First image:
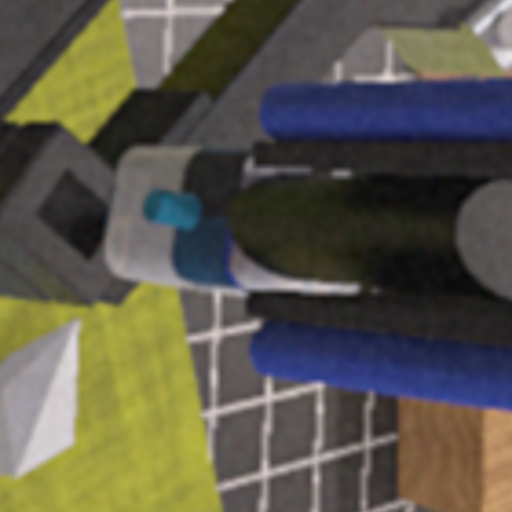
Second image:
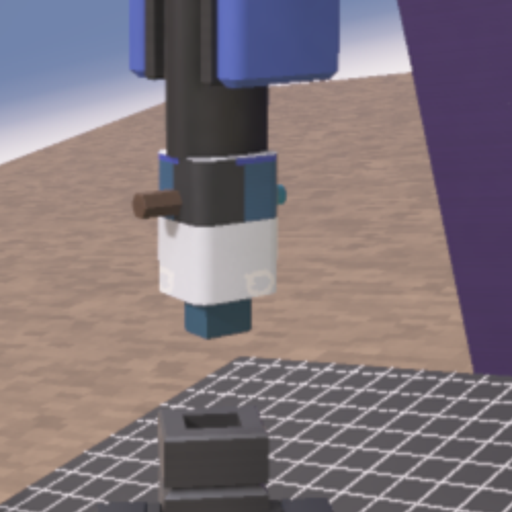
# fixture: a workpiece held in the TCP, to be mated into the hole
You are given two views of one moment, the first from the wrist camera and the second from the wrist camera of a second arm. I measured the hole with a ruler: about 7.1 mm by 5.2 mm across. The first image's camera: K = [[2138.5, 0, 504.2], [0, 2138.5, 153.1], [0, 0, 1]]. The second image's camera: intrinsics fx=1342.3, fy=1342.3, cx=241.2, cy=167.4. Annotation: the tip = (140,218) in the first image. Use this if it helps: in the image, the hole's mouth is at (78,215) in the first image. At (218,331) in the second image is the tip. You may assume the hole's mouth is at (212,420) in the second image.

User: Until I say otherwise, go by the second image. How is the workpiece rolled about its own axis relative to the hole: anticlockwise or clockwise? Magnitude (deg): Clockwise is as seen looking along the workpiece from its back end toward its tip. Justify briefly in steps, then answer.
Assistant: Across its tip, its midline runs from (195,335) to (240,327)
Matched to the hole, that would run from (191,332) to (244,330)
So it's rolled about 28° anticlockwise
Answer: 28° anticlockwise
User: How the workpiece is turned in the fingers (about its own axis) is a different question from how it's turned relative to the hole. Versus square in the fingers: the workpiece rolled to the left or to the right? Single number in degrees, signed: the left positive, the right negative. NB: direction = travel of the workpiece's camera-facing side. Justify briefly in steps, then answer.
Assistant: Across its tip, its midline runs from (195,335) to (240,327)
Square in the fingers, that would run from (197,336) to (237,326)
So it's rolled about 8° to the left
Answer: 8
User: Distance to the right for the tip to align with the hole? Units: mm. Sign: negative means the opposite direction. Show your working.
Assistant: Tip at (218,331), hole at (212,420)
Gap along the axis ≈ 11.4 mm
Pushed straight in, it lands at (218,419)
Its miss has a component of 6.1 px to the right
Scale that way ≈ 7.97 px/mm
Offset = 6.1 / 7.97 = 0.8 mm
Answer: -0.8
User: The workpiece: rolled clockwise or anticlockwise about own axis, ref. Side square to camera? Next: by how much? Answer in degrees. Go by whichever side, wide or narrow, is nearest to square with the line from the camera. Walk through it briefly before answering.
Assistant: Across its tip, its midline runs from (195,335) to (240,327)
Square to the camera, that would run from (191,331) to (245,331)
So it's rolled about 34° anticlockwise
Answer: 34° anticlockwise
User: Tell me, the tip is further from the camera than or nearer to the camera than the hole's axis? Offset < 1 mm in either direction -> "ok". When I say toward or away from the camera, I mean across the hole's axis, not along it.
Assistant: ok
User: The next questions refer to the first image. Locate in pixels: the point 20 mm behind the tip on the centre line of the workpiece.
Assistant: (283,226)
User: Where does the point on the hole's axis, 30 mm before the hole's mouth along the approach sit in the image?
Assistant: (282,227)
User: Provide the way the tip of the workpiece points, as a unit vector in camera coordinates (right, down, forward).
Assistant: [-0.67, -0.01, 0.74]
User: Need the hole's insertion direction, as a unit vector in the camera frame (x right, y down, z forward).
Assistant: [-0.67, -0.01, 0.74]
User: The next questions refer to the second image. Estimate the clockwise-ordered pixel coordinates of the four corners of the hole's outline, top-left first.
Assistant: (182,415), (237,412), (242,426), (185,429)
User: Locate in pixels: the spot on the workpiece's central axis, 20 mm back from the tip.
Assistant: (217,172)
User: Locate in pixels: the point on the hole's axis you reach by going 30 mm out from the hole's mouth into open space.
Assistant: (211,184)
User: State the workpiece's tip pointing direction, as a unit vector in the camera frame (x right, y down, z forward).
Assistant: [0.00, 0.99, 0.15]
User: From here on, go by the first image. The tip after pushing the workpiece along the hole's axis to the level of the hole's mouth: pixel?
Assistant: (69,213)
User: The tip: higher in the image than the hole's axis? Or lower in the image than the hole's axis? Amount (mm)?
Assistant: 0.1 mm higher
